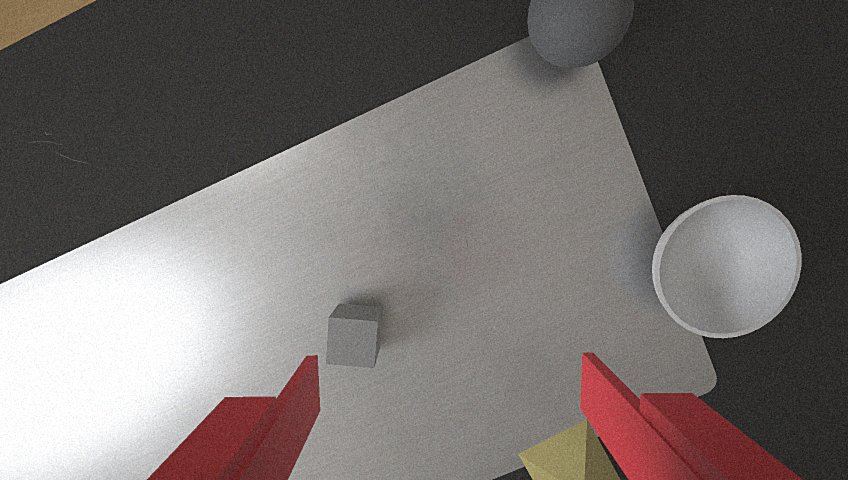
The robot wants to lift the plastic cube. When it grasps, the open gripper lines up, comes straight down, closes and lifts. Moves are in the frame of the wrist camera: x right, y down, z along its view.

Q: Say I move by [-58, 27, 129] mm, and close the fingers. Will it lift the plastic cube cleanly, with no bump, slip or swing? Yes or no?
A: Yes

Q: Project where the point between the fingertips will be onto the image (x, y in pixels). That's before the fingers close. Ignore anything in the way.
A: [354, 356]
